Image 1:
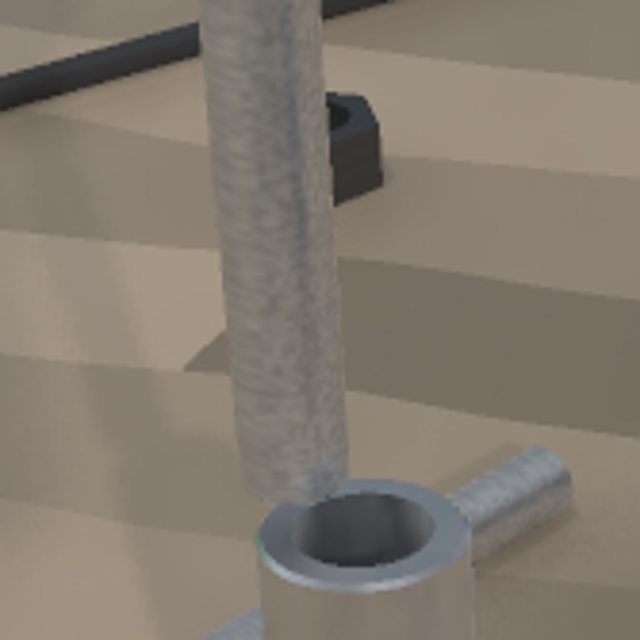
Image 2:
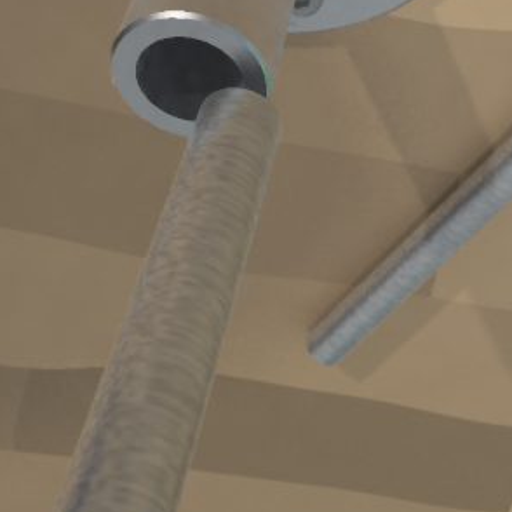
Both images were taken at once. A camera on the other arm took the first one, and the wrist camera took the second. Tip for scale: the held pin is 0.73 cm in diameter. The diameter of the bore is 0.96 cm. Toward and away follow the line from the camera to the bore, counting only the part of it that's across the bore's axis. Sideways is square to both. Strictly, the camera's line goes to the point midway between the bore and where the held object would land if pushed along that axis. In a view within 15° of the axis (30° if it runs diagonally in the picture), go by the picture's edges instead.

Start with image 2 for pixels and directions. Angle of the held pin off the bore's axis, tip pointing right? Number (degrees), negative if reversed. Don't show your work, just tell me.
1
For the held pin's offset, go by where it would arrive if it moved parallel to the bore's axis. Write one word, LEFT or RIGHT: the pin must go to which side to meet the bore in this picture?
LEFT
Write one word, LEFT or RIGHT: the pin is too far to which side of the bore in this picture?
RIGHT
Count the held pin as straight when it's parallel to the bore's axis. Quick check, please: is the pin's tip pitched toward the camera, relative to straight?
No
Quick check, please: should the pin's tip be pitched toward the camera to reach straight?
Yes
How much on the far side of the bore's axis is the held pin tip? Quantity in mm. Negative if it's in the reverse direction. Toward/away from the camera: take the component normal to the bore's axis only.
1
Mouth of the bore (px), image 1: x=362, y=529
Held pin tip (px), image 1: x=295, y=481
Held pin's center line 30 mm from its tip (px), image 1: x=263, y=62
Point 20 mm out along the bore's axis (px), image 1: x=344, y=254
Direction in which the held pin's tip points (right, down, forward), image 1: [0.01, 0.79, 0.62]
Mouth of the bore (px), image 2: x=190, y=80
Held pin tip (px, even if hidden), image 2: x=242, y=117
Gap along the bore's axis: 2 mm
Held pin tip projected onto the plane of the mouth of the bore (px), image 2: x=246, y=102
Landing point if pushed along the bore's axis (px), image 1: x=298, y=510
